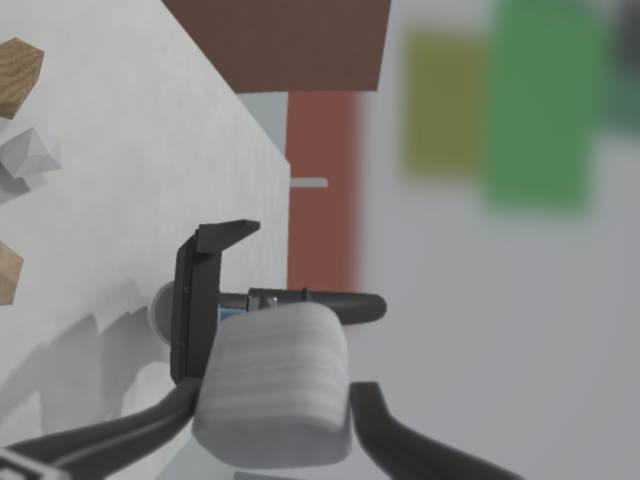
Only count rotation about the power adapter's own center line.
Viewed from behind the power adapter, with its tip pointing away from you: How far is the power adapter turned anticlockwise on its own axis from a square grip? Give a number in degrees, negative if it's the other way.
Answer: +14

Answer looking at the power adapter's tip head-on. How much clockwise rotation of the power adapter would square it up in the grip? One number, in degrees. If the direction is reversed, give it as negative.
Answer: -14

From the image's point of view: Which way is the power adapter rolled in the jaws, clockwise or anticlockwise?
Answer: Anticlockwise

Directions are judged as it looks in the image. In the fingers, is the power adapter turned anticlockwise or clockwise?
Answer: Anticlockwise
